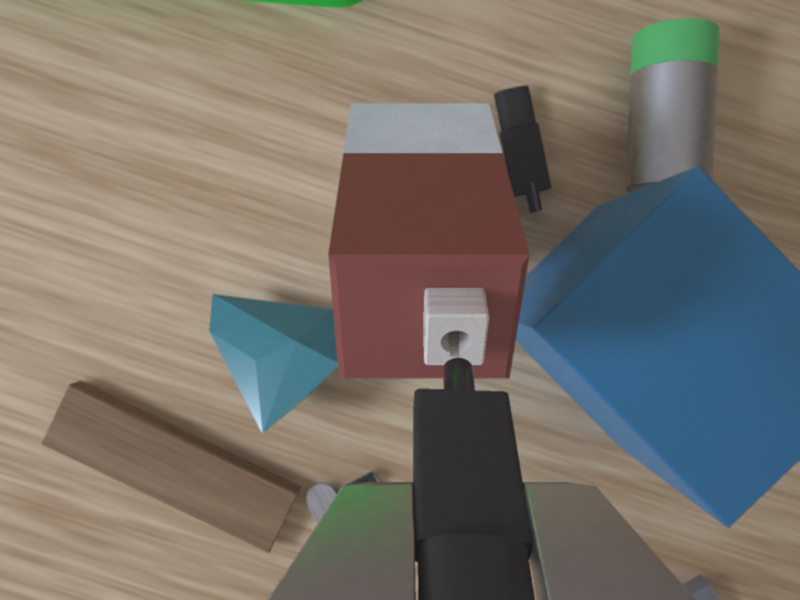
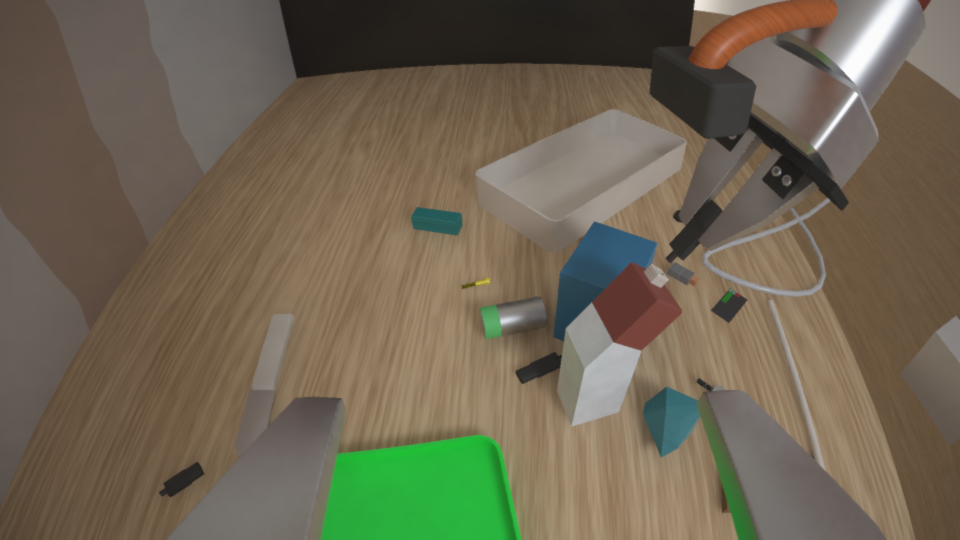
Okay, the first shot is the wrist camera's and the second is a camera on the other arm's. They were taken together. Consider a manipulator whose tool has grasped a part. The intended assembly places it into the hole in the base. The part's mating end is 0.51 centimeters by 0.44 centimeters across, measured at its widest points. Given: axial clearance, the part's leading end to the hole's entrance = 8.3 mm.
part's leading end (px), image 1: (457, 368)
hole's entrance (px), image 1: (455, 342)
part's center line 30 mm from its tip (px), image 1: (473, 562)
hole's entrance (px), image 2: (660, 271)
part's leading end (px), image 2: (668, 260)
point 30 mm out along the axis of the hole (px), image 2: (696, 234)
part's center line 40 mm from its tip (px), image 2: (716, 209)
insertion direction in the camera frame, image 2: [-0.56, 0.69, 0.46]
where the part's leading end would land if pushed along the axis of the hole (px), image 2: (658, 270)
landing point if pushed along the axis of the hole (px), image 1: (453, 329)
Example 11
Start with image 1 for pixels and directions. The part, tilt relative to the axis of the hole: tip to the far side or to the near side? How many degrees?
far side, 1°
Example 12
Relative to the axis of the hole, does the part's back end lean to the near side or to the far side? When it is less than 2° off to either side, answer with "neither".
neither
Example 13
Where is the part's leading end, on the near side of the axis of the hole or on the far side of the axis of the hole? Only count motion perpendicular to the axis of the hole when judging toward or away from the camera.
near side
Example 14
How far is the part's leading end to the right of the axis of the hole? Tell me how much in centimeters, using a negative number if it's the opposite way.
-0.01
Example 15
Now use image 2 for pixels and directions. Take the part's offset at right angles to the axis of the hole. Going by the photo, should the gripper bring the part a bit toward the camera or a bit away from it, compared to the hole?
A bit away from the camera, 2.4 mm.
